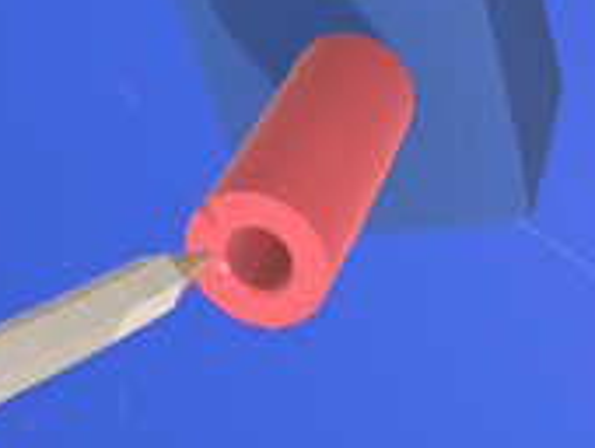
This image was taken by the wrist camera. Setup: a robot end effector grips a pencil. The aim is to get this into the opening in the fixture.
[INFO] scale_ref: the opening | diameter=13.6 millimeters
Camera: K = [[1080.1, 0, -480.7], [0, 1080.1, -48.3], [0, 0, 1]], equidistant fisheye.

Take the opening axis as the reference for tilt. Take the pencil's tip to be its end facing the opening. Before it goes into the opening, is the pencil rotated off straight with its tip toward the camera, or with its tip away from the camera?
It's rotated with its tip away from the camera.
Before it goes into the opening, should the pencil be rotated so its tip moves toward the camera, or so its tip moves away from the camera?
It should be rotated so its tip moves toward the camera.
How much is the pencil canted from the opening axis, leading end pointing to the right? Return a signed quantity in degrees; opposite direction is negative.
+14
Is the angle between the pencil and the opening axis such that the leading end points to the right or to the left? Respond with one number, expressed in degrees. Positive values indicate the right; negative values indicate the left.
+14
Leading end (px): (209, 253)
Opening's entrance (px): (255, 261)
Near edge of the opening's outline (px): (271, 237)
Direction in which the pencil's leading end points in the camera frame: [0.91, -0.07, 0.41]
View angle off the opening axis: 44 deg
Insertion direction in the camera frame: [0.80, -0.41, 0.45]
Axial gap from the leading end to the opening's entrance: 0.005 m
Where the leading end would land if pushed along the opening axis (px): (222, 235)
